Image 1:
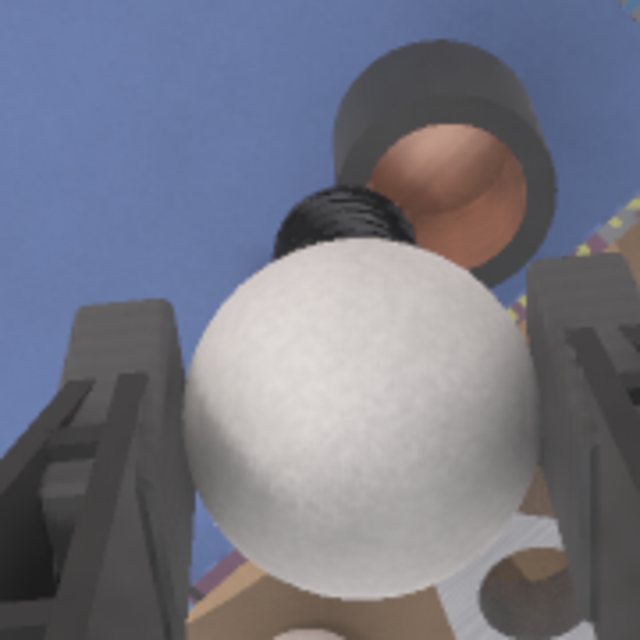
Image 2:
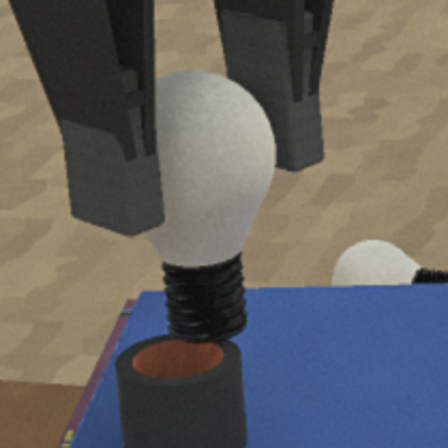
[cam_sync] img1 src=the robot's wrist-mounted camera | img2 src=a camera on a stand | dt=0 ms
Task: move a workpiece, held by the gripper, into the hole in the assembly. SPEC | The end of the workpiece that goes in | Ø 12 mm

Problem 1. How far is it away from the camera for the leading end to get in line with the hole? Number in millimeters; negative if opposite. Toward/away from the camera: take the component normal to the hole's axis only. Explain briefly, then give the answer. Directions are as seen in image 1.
Image 1: leading end at (345, 250), hole at (446, 200)
Image 2: leading end at (208, 327), hole at (177, 358)
Let g be the gap along the axis, d the offset away from image 1's camera, and s the offset to the right in image 1
s ≈ -8.6 mm
In image 1 it looks 2.2 mm out along the axis: 0.41 g + 0.91 d + 0.08 s = 2.2
In image 2 it looks 3.9 mm out along the axis: 0.91 g + 0.31 d - 0.26 s = 3.9
Solving: g = 0.9 mm, d = 2.8 mm
=> -2.8
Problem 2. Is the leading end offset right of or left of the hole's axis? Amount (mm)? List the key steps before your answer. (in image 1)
Leading end at (345, 250), hole at (446, 200)
Gap along the axis ≈ 0.8 mm
Pushed straight in, it lands at (344, 245)
Its miss has a component of 106.3 px left
Scale that way ≈ 12.33 px/mm
Offset = 106.3 / 12.33 = 8.6 mm
=> left, 8.6 mm
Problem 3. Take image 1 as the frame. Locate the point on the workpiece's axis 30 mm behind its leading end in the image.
(364, 447)
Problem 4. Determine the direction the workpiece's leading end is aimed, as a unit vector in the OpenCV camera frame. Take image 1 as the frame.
[-0.03, -0.55, 0.83]
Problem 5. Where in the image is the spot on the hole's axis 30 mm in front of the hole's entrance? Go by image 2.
(159, 155)
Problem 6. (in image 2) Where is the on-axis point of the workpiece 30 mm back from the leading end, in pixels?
(188, 131)
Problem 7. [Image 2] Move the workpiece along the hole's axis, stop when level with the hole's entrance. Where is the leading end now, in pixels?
(208, 333)
